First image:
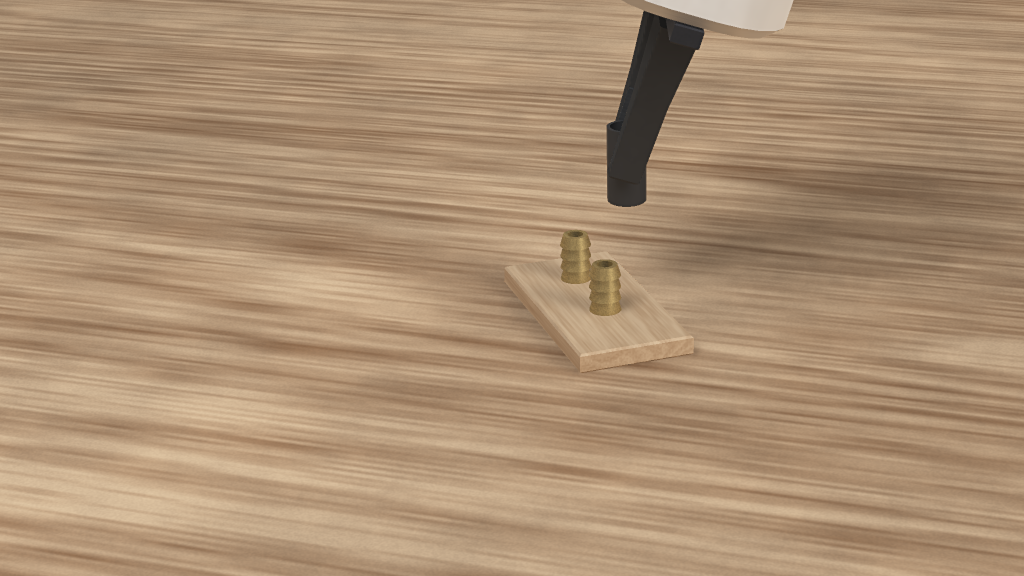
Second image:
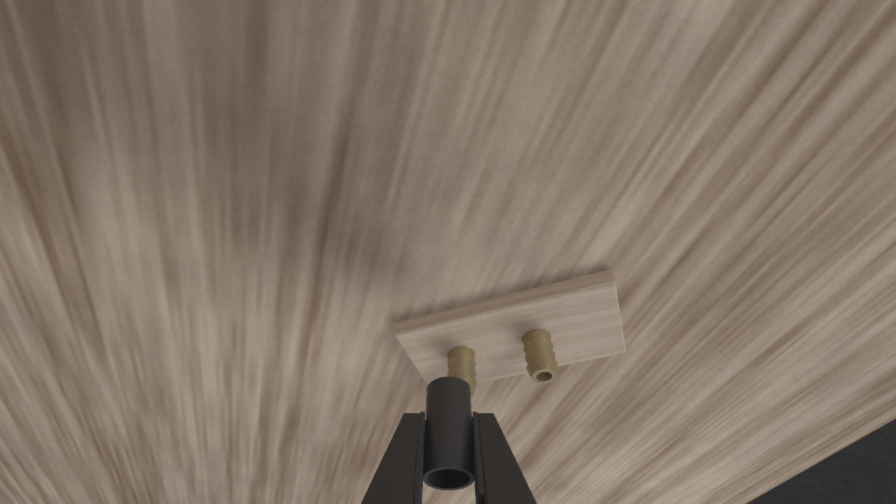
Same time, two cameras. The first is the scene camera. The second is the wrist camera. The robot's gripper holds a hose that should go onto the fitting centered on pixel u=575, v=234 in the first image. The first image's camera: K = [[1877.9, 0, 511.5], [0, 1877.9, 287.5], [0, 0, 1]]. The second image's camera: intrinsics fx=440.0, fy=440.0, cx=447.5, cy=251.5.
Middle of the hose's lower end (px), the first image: [626, 200]
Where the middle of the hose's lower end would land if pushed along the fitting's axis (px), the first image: [627, 227]
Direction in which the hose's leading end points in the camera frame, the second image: [0.00, -0.63, 0.78]
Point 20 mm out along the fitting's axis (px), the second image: [464, 452]

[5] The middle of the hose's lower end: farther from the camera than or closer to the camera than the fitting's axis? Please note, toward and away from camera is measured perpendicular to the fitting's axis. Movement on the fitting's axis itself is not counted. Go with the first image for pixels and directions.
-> Farther

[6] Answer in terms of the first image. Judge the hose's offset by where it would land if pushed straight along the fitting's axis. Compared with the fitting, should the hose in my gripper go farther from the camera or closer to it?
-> It should go closer to the camera.
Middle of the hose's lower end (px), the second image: [448, 388]
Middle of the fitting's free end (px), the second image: [462, 393]
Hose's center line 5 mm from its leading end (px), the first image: [626, 185]
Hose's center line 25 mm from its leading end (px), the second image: [448, 477]
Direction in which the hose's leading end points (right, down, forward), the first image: [0.03, 0.92, 0.40]
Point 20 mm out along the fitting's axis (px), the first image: [574, 176]
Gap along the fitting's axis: 9.7 mm
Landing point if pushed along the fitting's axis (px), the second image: [448, 361]

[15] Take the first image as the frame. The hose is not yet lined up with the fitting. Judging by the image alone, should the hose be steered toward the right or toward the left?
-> Toward the left

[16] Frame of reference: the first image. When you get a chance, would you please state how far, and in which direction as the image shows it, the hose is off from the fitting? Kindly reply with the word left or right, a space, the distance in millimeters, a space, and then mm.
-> right 16.9 mm

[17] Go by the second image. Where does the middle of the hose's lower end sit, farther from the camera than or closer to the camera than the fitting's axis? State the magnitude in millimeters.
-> Closer, 17.0 mm

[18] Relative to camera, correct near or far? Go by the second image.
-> Far
